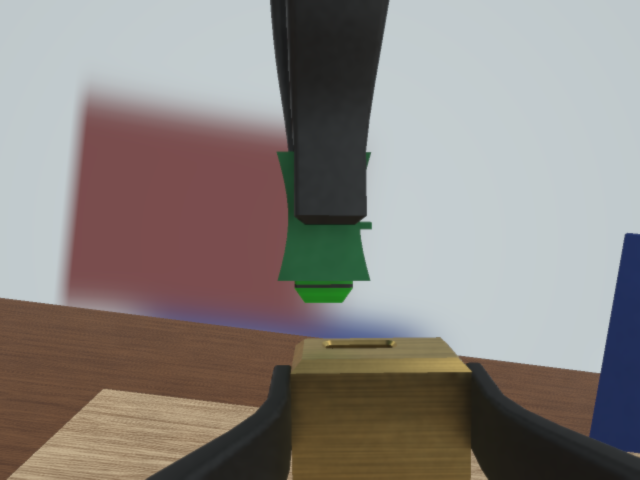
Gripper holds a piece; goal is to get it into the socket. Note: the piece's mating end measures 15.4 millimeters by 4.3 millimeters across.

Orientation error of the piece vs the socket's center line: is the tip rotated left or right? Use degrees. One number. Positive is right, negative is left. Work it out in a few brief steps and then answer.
Tip at [323, 301]
10 mm back along its center line: [323, 264]
If it were straight, that would be at [323, 264]
The difference has a component of 0.4 px right
At about 3.77 px/mm, that's 0.4 / 3.77 = 0.1 mm
Its back end leans asin(0.1 / 10) = 1° that way, so its tip points left
Answer: -1
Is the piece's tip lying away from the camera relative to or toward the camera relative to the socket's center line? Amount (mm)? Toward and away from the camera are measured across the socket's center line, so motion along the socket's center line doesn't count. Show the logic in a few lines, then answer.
Tip at [323, 301], socket at [359, 344]
Gap along the axis ≈ 8.9 mm
Pushed straight in, it lands at [324, 334]
Its miss has a component of 9.4 px away from the camera
Scale that way ≈ 1.02 px/mm
Offset = 9.4 / 1.02 = 9.2 mm
Answer: away, 9.2 mm
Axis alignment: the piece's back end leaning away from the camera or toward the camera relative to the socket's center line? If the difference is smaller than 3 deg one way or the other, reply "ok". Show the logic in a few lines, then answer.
If it were straight, the piece would be seen about 79° from end-on
It's seen about 79° from end-on
Its back end leans 79 - 79 = 0°
Answer: ok
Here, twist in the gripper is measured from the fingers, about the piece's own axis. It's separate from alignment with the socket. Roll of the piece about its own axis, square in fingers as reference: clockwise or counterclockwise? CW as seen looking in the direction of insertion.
clockwise
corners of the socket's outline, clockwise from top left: [325, 341], [391, 340], [394, 346], [325, 347]
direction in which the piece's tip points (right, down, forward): [0.00, 1.00, 0.08]
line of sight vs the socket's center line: 75 deg
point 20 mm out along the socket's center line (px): [358, 264]
